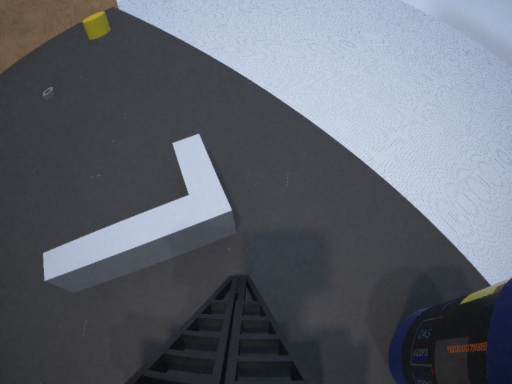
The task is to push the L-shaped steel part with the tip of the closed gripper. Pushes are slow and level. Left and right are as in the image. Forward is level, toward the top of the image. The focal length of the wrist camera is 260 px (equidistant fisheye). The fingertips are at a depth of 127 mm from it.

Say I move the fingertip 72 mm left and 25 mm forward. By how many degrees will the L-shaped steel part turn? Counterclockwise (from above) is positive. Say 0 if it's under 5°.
-20
